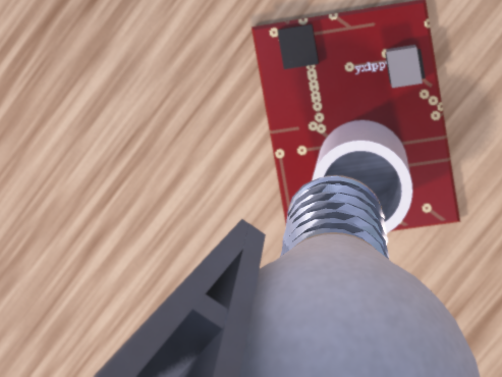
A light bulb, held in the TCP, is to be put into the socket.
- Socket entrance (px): (361, 190)
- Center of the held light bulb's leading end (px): (335, 216)
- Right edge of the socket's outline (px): (401, 194)
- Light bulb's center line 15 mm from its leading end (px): (333, 290)
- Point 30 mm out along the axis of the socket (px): (358, 269)
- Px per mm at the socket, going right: 5.3
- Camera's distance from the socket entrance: 11.9 cm
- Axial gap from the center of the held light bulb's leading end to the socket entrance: 27.2 mm
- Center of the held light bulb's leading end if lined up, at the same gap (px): (358, 259)
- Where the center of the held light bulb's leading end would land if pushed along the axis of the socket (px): (344, 156)

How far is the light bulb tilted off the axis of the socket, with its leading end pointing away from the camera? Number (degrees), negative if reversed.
-11

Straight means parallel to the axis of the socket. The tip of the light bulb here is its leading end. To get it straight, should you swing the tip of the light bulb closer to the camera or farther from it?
farther

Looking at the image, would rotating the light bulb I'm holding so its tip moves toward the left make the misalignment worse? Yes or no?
Yes

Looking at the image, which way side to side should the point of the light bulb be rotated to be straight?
Right

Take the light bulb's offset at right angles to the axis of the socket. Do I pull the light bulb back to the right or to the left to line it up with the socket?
right

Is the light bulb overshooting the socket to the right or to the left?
left

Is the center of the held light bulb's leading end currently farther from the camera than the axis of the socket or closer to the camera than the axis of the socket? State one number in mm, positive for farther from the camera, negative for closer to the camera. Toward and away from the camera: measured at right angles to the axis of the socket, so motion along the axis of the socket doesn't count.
-6.0
